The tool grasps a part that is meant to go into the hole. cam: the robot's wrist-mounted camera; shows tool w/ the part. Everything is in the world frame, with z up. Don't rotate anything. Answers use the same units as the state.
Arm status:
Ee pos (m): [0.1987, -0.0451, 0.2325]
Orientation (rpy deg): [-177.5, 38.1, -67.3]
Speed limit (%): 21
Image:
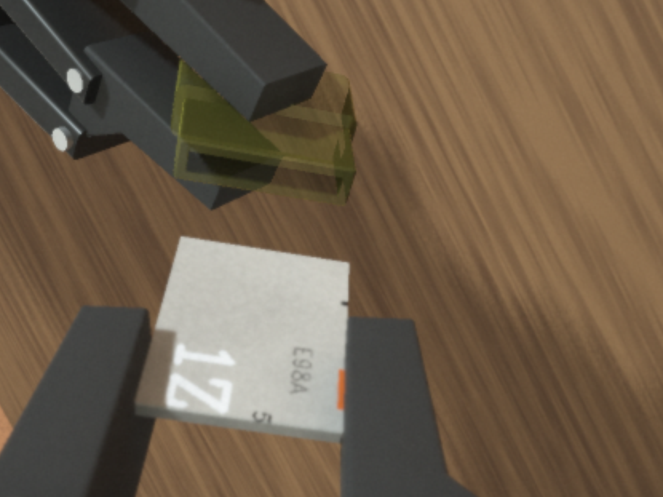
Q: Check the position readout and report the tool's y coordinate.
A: -0.0451 m
